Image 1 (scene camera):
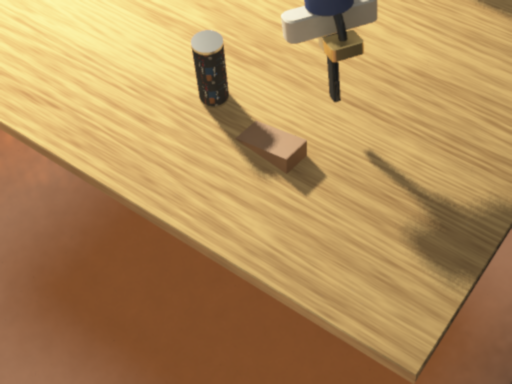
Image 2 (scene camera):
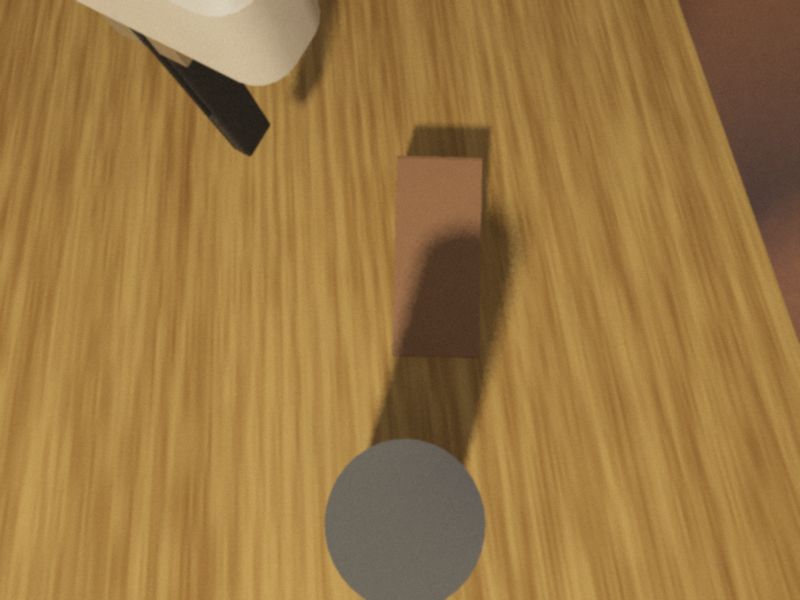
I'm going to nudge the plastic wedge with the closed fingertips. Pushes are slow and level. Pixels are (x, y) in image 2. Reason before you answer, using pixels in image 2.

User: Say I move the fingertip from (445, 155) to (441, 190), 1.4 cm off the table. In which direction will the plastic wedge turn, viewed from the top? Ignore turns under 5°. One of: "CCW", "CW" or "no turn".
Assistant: Center of mass: (436, 236)
Looking along the push, its line passes 0.1 cm right of the center of mass.
That leaves almost no lever to turn it.
Answer: no turn
